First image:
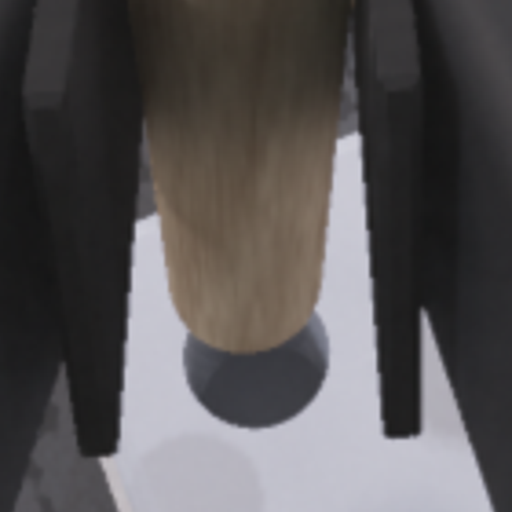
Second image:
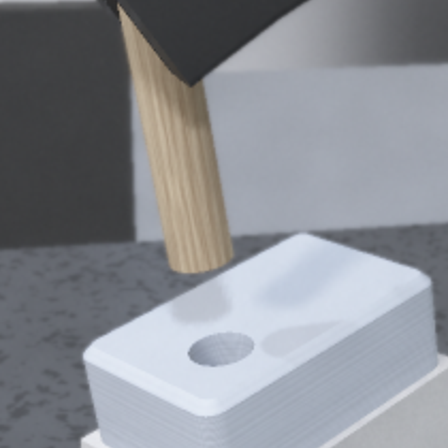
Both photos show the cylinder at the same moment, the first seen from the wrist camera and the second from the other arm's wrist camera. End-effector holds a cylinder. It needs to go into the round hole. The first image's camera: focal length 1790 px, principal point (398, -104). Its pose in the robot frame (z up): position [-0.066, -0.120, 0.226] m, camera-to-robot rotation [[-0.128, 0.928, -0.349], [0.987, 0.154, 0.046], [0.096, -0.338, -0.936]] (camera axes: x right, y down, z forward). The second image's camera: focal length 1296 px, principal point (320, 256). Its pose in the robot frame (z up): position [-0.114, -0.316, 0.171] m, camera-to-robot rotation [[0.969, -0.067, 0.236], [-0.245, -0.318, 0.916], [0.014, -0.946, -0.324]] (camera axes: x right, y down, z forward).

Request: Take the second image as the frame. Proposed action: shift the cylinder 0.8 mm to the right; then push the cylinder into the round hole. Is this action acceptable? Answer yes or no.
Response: No. Tilt the cylinder's back end 2° toward the viewer, pivoting on its tip. Then make that move, and push it straight in.

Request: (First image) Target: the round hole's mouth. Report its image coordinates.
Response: (256, 354)

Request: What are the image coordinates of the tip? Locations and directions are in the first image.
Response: (245, 276)

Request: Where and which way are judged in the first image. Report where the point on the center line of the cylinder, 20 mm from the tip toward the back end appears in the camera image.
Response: (243, 171)

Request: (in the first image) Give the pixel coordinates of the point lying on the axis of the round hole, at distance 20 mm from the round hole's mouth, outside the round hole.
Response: (243, 275)

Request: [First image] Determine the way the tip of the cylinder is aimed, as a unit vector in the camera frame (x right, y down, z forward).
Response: [-0.07, 0.49, 0.87]

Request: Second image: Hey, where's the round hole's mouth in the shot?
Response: (221, 348)

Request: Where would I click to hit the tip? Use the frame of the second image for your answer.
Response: (201, 258)

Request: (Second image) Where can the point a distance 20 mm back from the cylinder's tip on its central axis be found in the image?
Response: (179, 142)

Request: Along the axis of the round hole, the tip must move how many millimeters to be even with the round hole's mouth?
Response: 17.1 mm

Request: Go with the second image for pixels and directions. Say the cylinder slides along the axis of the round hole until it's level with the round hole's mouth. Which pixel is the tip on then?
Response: (216, 350)

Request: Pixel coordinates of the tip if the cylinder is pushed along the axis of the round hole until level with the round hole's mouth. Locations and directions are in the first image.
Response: (256, 343)

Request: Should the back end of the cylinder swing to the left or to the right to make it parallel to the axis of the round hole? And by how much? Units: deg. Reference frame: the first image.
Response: 3° left

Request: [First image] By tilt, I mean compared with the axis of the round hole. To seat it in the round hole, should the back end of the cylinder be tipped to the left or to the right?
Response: left
